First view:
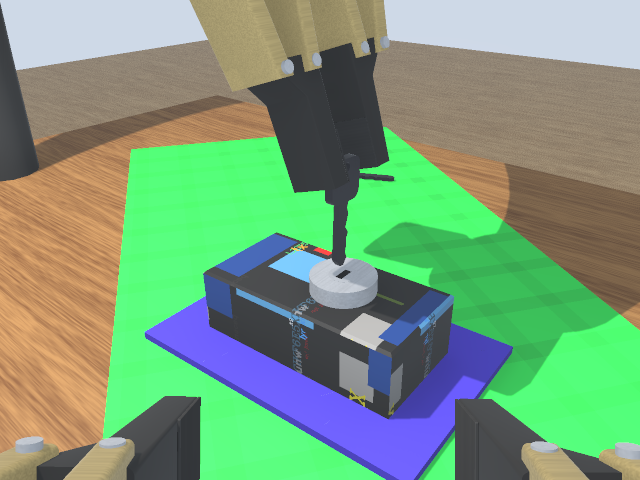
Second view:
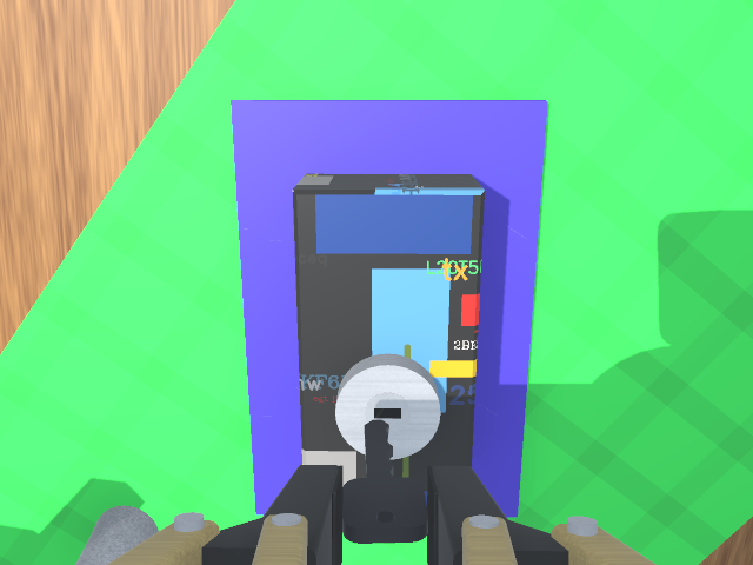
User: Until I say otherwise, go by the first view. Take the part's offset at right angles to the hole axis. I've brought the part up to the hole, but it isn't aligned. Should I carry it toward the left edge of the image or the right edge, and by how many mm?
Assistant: The right edge, 1.9 mm
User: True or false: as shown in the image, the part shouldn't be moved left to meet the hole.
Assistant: True
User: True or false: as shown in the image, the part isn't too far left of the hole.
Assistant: False
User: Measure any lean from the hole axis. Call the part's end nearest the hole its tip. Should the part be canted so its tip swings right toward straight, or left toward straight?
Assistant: Right
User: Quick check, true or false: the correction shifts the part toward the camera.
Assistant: False
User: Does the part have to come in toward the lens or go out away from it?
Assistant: out
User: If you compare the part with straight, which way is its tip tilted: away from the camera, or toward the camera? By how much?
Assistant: Toward the camera, 3 degrees
